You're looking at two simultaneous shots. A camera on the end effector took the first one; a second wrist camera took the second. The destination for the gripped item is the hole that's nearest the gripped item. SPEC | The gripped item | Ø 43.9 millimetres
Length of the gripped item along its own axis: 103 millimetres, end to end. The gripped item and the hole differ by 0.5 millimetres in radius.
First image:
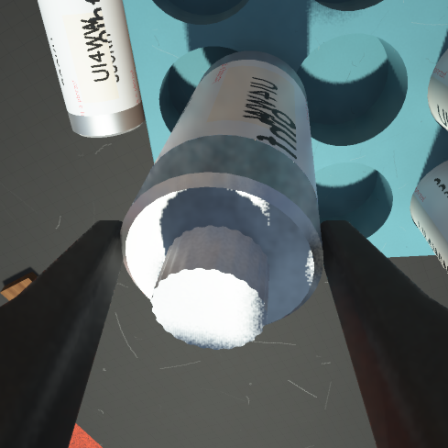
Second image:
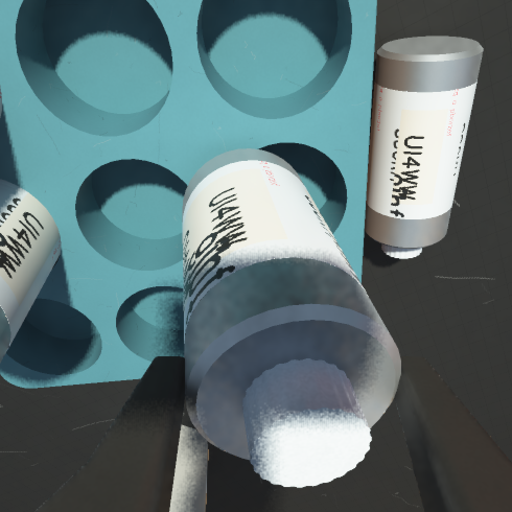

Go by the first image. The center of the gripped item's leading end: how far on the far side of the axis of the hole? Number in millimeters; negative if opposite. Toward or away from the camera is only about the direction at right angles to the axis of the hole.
-0.6
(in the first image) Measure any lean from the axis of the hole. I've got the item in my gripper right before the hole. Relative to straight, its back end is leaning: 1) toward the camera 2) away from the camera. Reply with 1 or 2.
2
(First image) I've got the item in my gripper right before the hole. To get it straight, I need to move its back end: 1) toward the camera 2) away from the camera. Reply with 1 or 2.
1
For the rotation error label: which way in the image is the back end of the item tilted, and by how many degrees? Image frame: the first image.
Left, 6°
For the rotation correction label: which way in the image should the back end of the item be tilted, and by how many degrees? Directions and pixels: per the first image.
Right, 6°
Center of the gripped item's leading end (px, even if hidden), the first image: (250, 105)
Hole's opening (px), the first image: (214, 104)
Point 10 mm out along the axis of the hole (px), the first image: (213, 112)
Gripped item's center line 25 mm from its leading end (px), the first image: (245, 132)
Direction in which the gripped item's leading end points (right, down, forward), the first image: [0.13, -0.53, 0.84]
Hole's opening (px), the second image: (284, 204)
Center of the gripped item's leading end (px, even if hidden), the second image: (244, 208)
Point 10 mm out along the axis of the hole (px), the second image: (286, 218)
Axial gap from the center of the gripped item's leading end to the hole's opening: 2.3 mm
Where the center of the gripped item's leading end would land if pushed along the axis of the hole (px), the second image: (244, 205)
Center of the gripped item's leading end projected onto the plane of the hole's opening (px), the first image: (250, 104)
